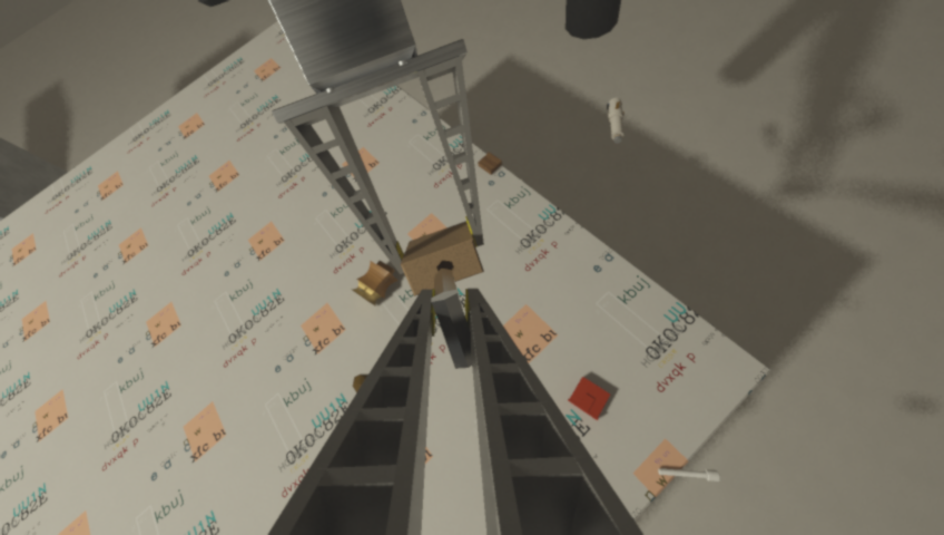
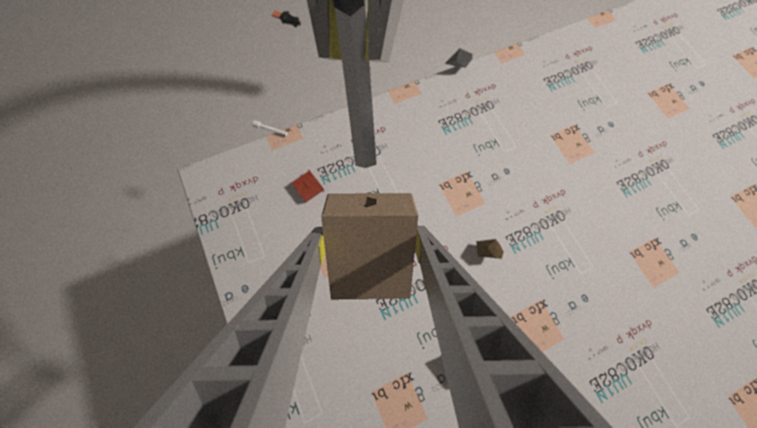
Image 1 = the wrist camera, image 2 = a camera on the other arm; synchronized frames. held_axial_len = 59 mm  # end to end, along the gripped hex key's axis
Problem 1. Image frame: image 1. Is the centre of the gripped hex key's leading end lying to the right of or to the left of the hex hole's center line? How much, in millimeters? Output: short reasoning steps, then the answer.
Tip at (444, 277), hex hole at (445, 268)
Gap along the axis ≈ 18.9 mm
Pushed straight in, it lands at (444, 265)
Its miss has a component of 1.3 px to the left
Scale that way ≈ 1.88 px/mm
Offset = 1.3 / 1.88 = 0.7 mm
Final answer: 0.7 mm left
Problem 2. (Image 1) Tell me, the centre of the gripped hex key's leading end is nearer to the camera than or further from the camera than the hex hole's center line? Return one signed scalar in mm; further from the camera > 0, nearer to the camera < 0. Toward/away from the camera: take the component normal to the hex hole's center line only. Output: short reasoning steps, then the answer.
Image 1: tip at (444, 277), hex hole at (445, 268)
Image 2: tip at (366, 163), hex hole at (366, 201)
Let g be the gap along the axis, d the offset away from image 1's camera, and s the offset to the right in image 1
s ≈ -0.7 mm
In image 1 it looks 4.4 mm out along the axis: 0.32 g + 0.95 d + 0.01 s = 4.4
In image 2 it looks 15.6 mm out along the axis: 0.87 g + 0.46 d + 0.16 s = 15.6
Solving: g = 19.0 mm, d = -1.8 mm
Final answer: -1.8
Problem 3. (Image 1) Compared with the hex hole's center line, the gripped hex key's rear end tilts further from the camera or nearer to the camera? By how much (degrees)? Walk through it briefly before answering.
Tip at (444, 277)
50 mm back along its center line: (448, 305)
If it were straight, that would be at (445, 327)
The difference has a component of 20.6 px nearer to the camera
At about 2.65 px/mm, that's 20.6 / 2.65 = 7.8 mm
Its rear end leans asin(7.8 / 50) = 9° that way, so its tip points further from the camera
Final answer: 9° nearer
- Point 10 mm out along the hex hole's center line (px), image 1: (445, 274)
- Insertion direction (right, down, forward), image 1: [-0.07, -0.31, 0.95]
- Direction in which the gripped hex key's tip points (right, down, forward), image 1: [-0.09, -0.15, 0.98]
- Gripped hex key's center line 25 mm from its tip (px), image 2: (360, 100)
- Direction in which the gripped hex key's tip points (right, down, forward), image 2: [0.07, 0.77, 0.63]
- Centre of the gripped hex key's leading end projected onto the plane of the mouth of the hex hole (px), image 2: (366, 203)
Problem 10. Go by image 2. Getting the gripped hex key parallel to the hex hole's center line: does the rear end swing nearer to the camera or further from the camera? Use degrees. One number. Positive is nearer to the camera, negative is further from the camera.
-8
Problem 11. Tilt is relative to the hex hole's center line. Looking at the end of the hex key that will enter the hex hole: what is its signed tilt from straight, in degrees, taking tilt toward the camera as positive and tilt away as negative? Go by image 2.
-8°
